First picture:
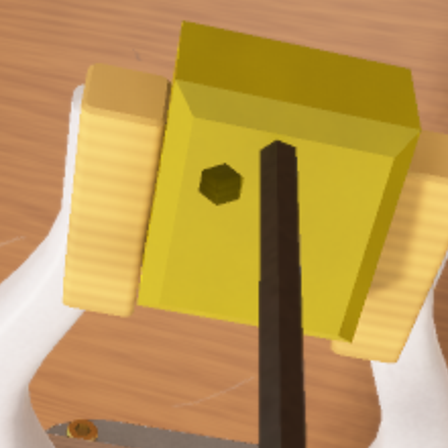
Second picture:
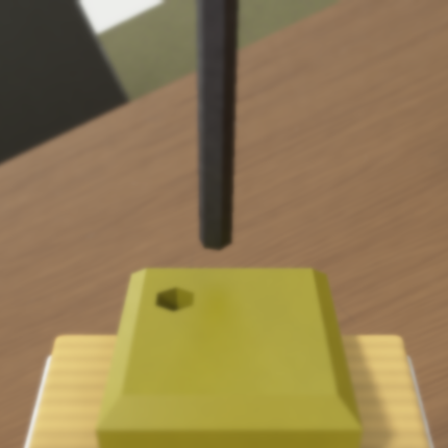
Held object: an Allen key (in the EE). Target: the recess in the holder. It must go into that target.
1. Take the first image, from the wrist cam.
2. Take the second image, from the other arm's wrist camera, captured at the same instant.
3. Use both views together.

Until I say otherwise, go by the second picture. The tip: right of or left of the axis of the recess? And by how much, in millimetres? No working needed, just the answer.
right, 5.0 mm
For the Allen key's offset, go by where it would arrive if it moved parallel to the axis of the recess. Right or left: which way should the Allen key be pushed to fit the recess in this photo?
It should be pushed to the left.
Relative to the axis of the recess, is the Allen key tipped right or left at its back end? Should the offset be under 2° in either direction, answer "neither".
neither
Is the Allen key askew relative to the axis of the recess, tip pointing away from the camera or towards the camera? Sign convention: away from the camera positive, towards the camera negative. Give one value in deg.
4
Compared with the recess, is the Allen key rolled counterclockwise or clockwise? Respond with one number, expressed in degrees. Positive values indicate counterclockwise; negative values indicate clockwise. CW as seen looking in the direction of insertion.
18
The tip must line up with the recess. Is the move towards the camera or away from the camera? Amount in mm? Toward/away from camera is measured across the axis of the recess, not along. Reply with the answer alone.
towards, 6.0 mm
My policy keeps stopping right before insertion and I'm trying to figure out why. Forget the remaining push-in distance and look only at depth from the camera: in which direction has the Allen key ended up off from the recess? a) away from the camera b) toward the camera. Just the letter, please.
a
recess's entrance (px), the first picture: (221, 184)
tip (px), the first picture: (278, 156)
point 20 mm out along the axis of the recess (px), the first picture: (214, 298)
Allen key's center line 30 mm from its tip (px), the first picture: (281, 366)
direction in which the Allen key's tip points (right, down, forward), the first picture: [0.00, -0.76, 0.65]
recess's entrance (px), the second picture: (174, 299)
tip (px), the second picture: (215, 242)
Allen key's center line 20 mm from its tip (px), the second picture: (216, 73)
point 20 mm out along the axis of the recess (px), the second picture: (164, 127)
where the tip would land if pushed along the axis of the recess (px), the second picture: (215, 269)
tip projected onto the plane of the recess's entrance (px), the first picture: (278, 137)
